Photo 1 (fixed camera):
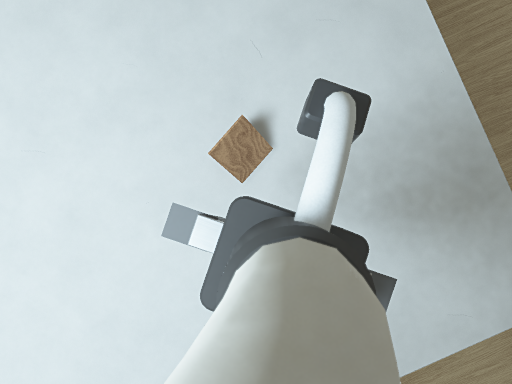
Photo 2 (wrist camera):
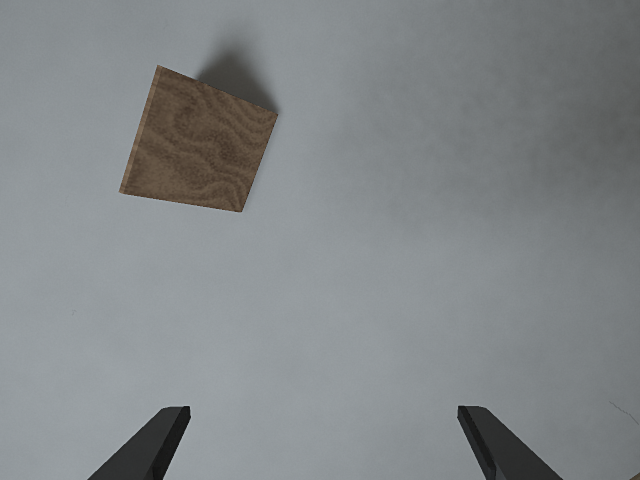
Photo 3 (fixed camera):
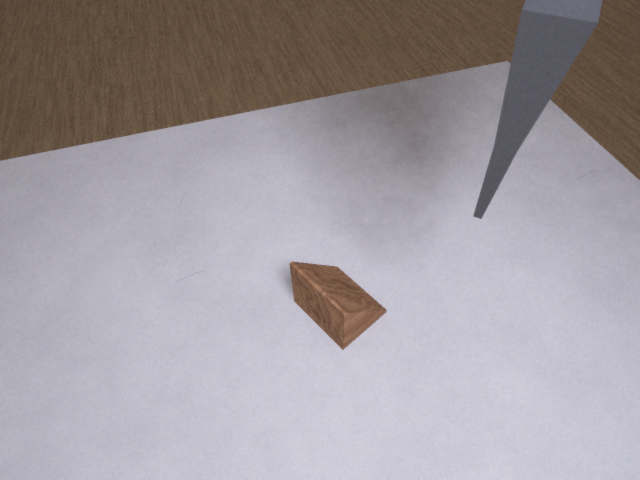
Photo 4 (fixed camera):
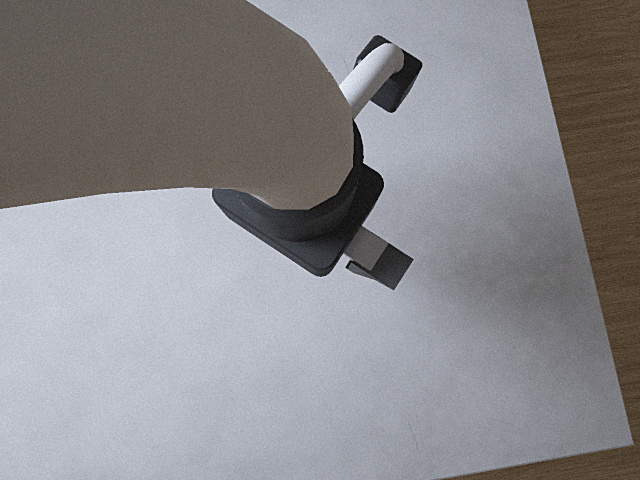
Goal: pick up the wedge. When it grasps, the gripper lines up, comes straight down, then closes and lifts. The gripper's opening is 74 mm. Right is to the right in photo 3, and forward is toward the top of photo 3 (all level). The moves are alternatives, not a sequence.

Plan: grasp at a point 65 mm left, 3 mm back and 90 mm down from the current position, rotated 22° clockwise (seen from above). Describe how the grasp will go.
A finger hits the wedge on the way in.

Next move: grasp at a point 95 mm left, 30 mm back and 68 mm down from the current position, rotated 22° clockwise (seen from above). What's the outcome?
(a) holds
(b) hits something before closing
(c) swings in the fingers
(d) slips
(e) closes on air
e

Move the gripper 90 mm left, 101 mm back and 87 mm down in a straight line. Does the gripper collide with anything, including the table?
No
